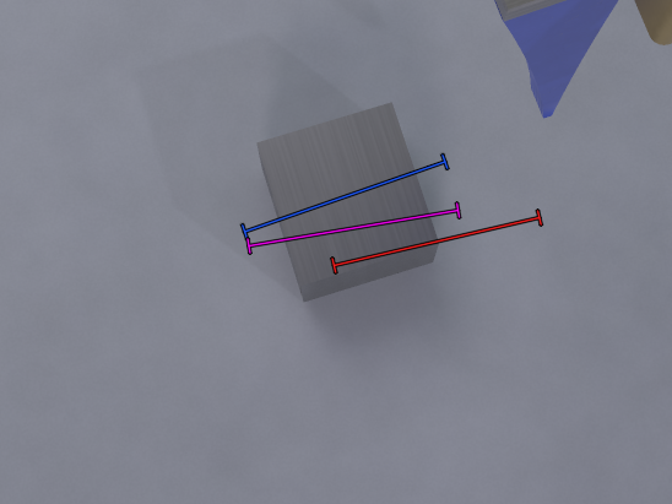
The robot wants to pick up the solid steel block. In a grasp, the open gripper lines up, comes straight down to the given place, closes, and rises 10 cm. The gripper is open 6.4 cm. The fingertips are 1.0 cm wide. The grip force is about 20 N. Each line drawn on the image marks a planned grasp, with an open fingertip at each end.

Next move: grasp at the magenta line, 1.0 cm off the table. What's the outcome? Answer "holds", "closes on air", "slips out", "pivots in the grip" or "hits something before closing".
holds
